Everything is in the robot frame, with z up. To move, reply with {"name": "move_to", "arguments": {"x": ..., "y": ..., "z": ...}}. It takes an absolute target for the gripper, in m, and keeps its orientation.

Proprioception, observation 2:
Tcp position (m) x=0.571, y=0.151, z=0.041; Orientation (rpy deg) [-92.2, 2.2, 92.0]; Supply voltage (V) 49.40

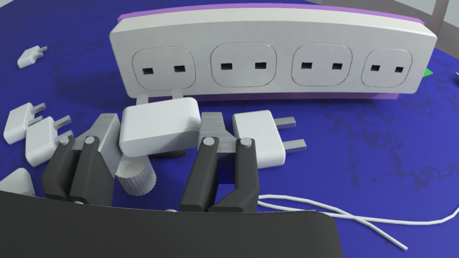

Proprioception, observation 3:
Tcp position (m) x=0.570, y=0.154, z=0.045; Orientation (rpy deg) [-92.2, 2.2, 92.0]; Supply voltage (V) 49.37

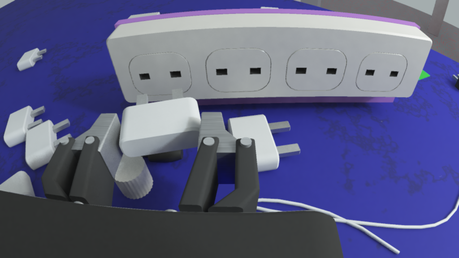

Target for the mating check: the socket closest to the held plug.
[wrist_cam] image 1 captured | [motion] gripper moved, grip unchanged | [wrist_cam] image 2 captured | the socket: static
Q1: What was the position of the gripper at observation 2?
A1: x=0.571, y=0.151, z=0.041

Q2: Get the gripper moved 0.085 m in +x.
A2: {"name": "move_to", "arguments": {"x": 0.655, "y": 0.154, "z": 0.045}}
